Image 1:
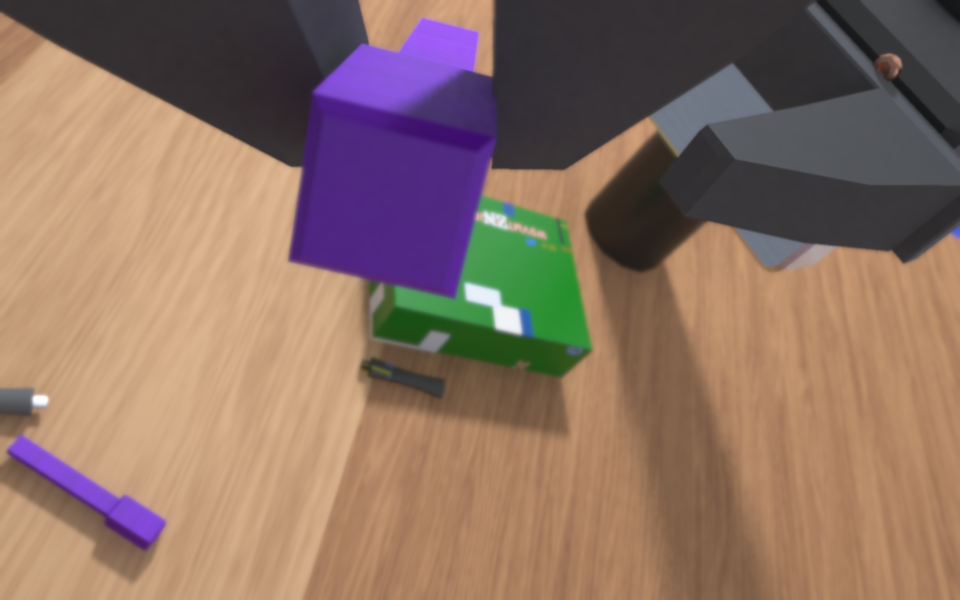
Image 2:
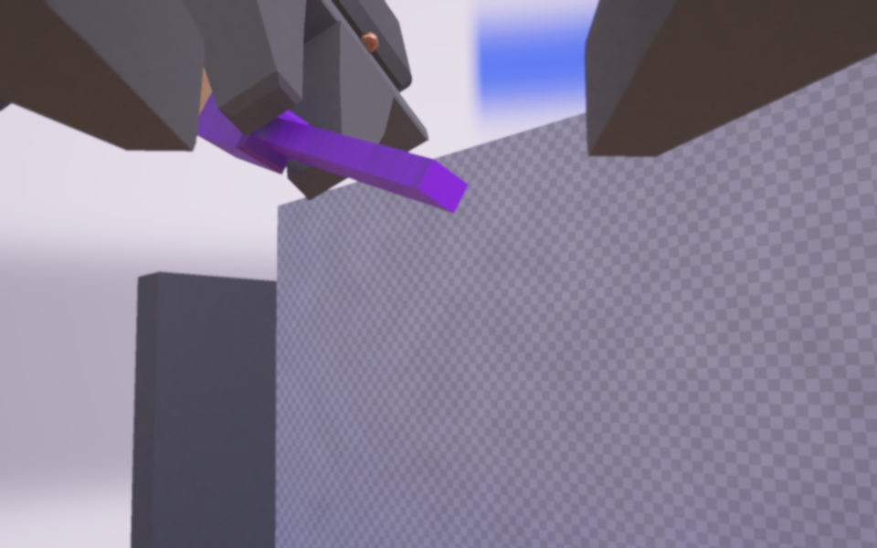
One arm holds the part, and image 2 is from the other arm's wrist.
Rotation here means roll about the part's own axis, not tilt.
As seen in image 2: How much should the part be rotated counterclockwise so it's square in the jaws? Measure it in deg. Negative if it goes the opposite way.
-13

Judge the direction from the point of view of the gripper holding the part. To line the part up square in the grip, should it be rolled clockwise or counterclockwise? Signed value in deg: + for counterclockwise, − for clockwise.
13

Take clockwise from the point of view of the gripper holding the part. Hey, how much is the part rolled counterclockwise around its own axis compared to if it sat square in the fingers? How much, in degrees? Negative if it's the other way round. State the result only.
-13
